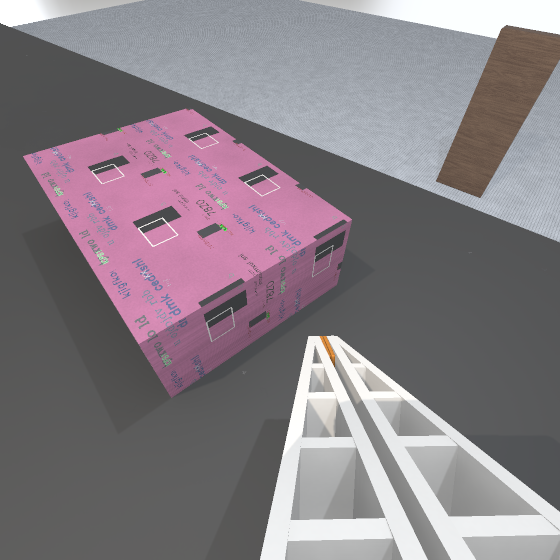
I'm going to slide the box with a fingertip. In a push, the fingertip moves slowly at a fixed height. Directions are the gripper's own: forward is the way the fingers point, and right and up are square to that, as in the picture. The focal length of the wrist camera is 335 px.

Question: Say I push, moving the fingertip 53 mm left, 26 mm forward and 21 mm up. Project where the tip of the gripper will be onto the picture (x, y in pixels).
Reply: [188, 284]

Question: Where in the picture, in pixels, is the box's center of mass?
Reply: [182, 221]

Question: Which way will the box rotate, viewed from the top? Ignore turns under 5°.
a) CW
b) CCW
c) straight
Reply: a

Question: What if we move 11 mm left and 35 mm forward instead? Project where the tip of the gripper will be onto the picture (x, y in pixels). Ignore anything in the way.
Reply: [286, 325]

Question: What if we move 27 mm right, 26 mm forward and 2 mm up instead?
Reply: [373, 327]
